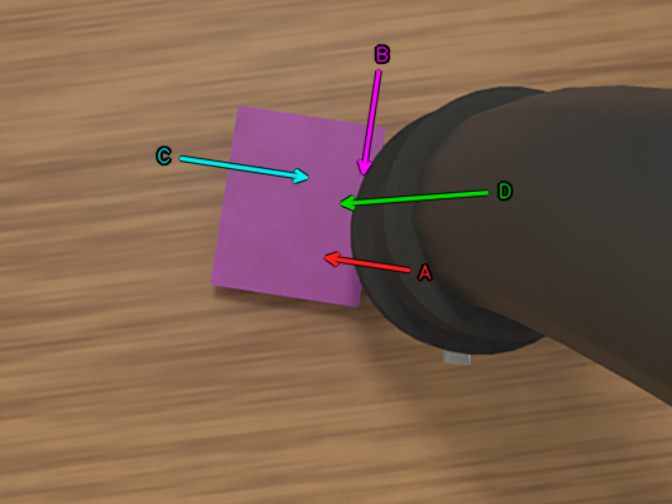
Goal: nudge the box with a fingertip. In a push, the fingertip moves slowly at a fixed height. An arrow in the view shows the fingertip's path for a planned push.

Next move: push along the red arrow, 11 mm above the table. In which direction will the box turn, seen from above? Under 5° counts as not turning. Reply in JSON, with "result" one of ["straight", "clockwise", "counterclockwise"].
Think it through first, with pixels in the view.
The push goes from (408, 270) to (327, 257).
In the view, it goes mostly left.
The center of mass is at (298, 208).
The push's line passes below the center of mass.
Pushing left, below the center of mass, turns it clockwise.
Answer: {"result": "clockwise"}
